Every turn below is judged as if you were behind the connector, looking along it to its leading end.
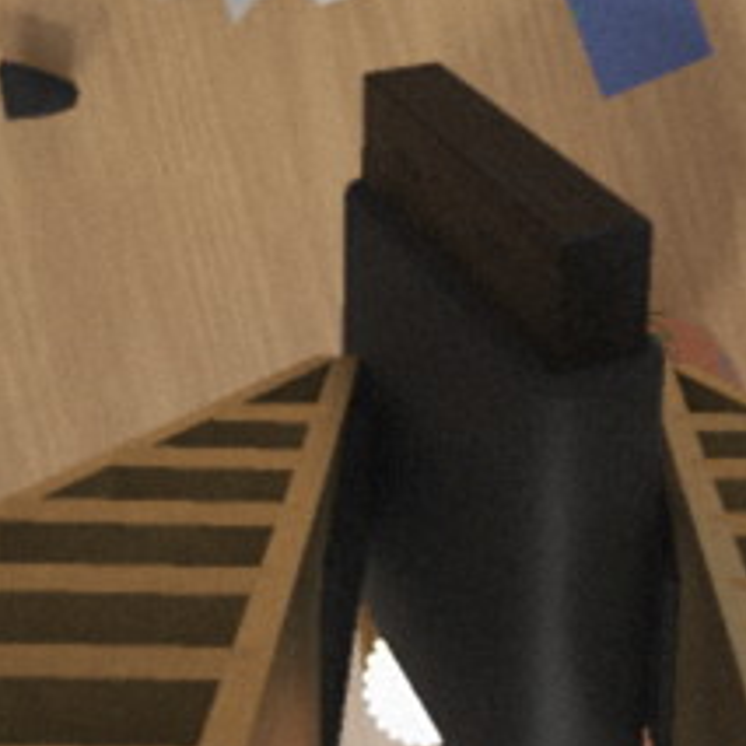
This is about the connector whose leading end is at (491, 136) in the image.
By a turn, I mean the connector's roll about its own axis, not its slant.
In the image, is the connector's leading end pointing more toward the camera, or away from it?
Toward
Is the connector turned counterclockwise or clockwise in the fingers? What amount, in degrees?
Clockwise, 28 degrees
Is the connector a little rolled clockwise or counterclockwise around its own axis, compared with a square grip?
Clockwise
